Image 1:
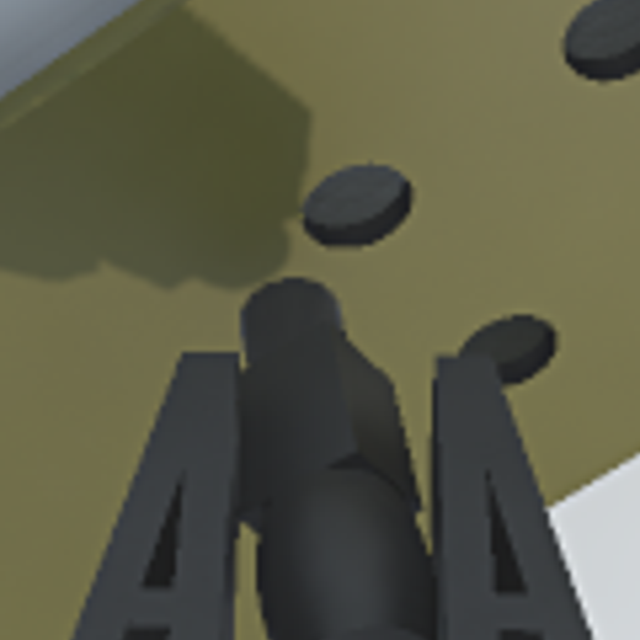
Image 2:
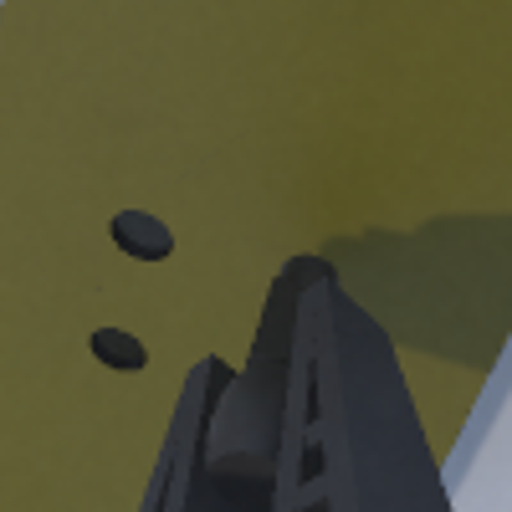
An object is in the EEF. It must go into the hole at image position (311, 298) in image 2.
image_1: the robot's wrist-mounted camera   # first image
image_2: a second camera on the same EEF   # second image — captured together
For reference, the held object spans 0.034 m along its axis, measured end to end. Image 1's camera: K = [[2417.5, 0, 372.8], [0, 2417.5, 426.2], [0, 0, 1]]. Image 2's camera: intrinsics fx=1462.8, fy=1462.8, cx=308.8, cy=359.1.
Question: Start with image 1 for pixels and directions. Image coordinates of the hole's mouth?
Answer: (357, 207)

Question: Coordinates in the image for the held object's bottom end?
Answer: (288, 313)

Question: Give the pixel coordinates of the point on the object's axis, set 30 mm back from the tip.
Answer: (355, 626)

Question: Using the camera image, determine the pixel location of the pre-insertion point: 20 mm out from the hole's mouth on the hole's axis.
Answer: (426, 402)

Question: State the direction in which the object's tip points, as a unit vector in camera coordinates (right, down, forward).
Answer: [-0.17, -0.73, 0.66]

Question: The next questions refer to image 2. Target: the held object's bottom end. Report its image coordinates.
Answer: (310, 277)

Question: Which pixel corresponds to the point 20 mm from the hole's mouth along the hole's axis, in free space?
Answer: (267, 410)

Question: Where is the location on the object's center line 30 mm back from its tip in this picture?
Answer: (259, 456)

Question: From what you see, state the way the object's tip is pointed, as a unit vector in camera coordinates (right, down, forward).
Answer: [0.19, -0.69, 0.70]

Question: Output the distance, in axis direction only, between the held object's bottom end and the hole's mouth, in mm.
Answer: 4.6 mm

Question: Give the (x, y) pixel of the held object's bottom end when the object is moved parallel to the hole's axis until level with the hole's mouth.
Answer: (319, 253)

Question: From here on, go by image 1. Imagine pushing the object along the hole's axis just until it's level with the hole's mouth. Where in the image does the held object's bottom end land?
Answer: (275, 270)

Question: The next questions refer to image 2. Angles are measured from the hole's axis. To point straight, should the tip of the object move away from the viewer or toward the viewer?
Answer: toward

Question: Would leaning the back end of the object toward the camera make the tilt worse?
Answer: Yes

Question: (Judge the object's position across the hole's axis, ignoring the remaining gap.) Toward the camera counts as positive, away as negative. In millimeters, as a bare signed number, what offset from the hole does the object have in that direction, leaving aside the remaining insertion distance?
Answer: 8.2

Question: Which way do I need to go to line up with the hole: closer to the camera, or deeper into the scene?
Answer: Deeper into the scene.

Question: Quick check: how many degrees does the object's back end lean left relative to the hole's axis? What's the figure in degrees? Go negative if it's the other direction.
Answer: -4

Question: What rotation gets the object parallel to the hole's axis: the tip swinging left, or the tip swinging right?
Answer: right
